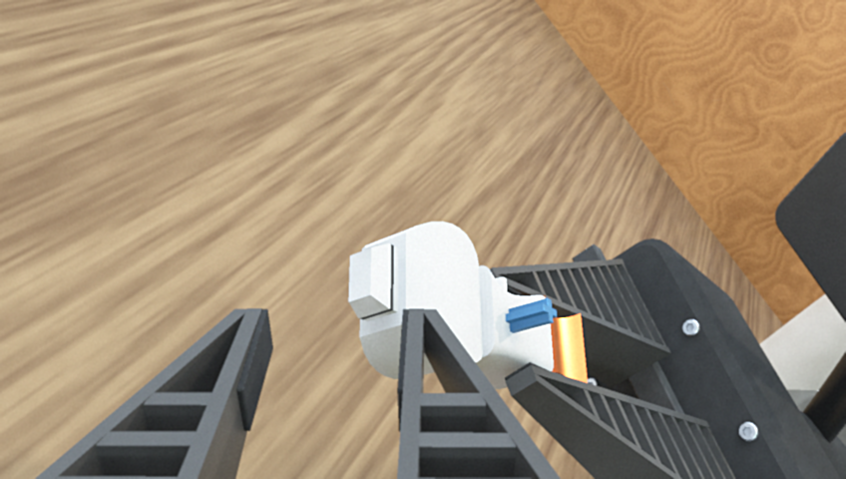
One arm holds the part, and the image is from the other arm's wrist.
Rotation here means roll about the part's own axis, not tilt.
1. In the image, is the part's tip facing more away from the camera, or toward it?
toward
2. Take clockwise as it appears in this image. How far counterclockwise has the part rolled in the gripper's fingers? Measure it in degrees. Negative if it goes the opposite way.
-19
